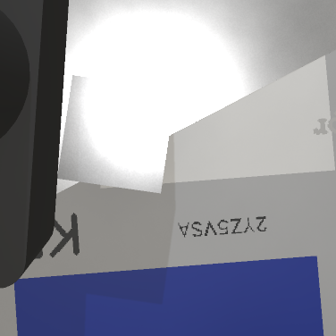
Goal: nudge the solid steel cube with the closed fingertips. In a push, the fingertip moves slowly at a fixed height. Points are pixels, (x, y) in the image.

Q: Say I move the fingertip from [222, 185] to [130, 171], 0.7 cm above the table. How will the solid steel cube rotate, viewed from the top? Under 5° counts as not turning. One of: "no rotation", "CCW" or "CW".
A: CW

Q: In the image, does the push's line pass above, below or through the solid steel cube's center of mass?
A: Below it

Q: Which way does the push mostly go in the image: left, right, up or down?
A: left
